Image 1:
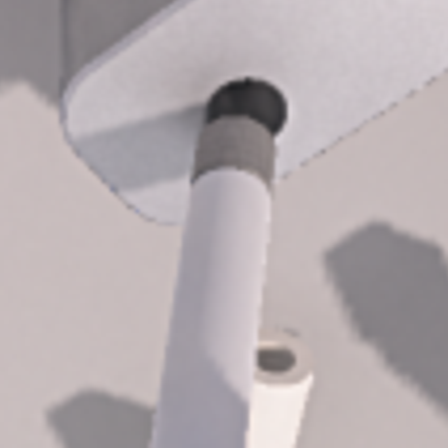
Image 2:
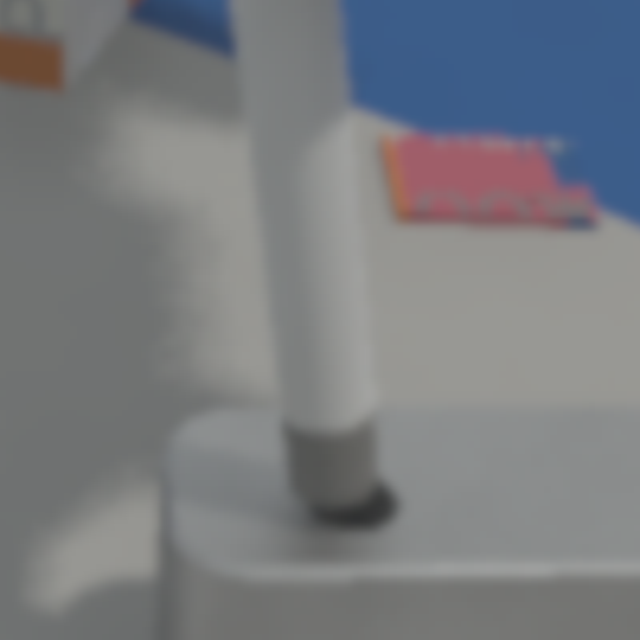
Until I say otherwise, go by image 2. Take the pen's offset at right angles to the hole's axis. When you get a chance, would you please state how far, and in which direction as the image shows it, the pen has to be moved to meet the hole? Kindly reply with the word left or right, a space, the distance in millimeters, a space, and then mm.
right 2 mm
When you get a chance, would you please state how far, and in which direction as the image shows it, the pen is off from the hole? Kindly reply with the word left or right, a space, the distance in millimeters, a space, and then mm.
left 2 mm
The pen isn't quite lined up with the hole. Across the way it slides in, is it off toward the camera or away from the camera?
toward
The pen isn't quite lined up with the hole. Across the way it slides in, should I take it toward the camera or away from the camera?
away
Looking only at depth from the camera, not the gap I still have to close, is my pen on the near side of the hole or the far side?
It's on the near side.
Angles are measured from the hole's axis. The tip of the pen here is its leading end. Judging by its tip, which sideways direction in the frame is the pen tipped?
Right
